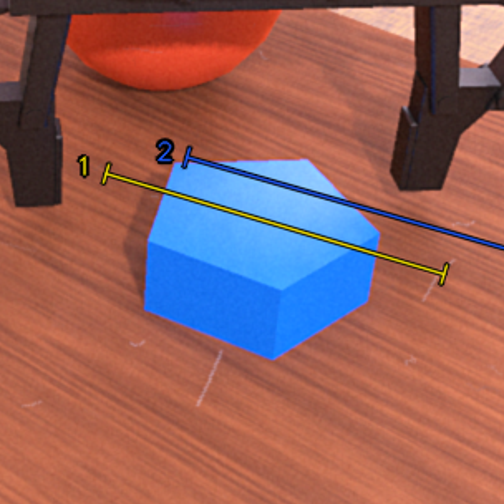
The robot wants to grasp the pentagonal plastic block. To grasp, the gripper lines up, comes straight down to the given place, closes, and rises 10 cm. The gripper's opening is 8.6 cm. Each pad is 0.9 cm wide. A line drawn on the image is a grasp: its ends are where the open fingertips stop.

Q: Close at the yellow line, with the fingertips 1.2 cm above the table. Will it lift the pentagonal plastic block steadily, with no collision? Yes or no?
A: Yes
